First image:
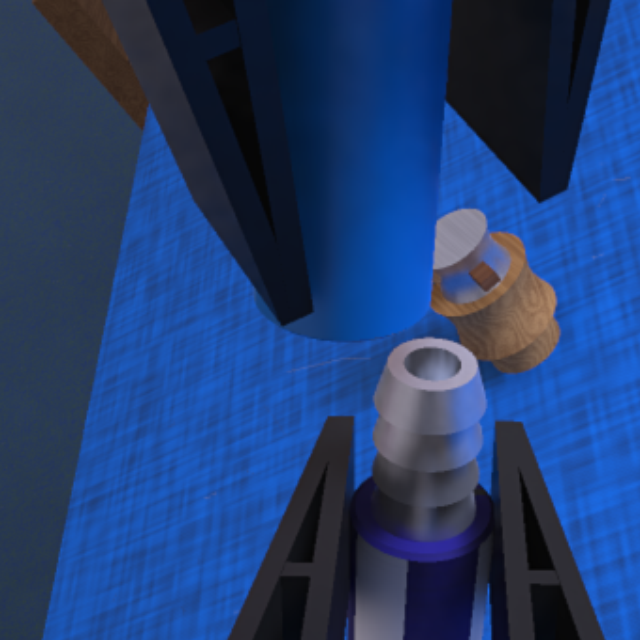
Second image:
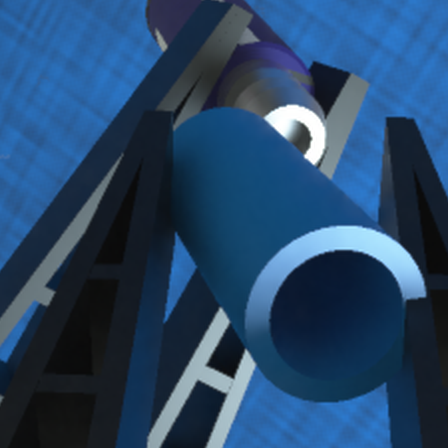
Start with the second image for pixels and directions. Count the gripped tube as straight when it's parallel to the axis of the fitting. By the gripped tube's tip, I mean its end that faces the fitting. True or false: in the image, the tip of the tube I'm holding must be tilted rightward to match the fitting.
True
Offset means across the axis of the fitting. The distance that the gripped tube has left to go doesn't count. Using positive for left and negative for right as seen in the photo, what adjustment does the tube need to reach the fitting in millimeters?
-10 mm
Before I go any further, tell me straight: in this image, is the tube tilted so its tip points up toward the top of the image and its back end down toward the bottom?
No
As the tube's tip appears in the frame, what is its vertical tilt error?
Tip tilted down
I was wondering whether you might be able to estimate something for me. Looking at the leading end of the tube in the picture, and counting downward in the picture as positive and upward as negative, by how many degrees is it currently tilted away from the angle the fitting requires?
+2.8°
